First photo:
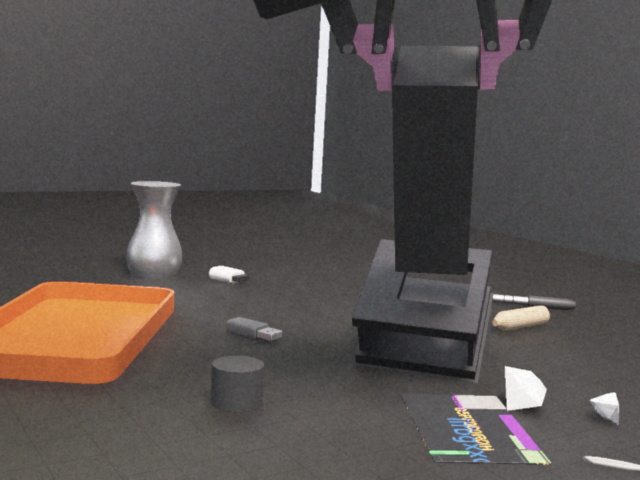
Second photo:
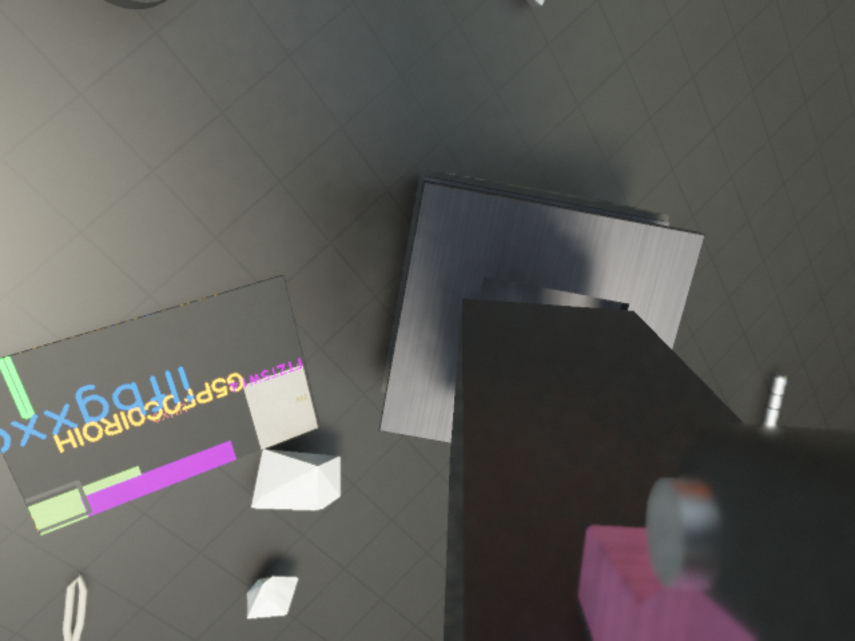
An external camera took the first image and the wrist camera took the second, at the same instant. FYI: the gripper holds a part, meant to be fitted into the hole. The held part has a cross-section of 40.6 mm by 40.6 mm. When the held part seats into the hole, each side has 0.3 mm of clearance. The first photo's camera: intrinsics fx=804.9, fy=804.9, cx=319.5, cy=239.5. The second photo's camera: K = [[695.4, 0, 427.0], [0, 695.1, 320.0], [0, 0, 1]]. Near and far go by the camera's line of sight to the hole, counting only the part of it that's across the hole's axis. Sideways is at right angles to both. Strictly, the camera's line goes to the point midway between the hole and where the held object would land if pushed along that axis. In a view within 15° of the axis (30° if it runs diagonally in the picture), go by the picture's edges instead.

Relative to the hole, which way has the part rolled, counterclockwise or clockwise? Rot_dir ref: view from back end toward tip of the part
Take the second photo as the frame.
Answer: counterclockwise
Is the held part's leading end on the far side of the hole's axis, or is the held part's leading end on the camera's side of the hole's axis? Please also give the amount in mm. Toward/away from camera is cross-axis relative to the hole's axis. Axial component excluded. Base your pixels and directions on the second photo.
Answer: camera's side, 3.8 mm
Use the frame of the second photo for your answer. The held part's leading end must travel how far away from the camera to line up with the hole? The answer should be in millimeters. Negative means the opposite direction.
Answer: 3.8
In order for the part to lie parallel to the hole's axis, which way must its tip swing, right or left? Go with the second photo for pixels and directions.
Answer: left
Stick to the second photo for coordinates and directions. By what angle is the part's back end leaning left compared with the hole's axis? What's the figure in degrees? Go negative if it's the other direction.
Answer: 2
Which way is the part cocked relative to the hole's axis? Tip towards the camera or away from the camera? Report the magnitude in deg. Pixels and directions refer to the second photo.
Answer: 0°
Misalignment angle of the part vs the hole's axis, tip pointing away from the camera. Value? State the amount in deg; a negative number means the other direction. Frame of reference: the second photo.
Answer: 0
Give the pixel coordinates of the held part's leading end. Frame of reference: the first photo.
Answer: (432, 251)
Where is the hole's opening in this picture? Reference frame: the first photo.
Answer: (436, 280)
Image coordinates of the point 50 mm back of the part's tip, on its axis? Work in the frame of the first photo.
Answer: (434, 182)
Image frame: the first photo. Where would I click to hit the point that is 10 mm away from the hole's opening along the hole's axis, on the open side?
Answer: (436, 268)
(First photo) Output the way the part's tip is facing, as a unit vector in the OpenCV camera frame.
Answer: [0.07, 0.78, 0.63]
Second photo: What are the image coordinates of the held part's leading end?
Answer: (538, 383)
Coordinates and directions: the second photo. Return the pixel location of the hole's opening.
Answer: (540, 360)
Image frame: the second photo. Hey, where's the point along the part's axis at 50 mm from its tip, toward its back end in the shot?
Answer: (568, 481)
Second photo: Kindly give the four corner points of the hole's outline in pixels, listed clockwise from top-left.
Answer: (483, 276), (629, 303), (594, 439), (454, 414)
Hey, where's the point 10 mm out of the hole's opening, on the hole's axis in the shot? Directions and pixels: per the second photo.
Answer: (545, 371)
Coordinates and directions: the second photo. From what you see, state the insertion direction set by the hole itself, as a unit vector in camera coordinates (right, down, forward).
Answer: [0.01, -0.24, 0.97]
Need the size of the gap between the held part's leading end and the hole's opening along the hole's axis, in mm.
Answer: 25.8 mm
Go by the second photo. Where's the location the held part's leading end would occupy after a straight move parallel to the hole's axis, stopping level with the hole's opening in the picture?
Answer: (525, 353)
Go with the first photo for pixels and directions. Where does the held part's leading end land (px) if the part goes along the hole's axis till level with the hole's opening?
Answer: (432, 285)
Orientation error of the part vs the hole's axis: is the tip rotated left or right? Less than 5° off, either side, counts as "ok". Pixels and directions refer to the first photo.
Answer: ok
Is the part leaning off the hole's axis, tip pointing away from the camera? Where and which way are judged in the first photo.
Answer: yes
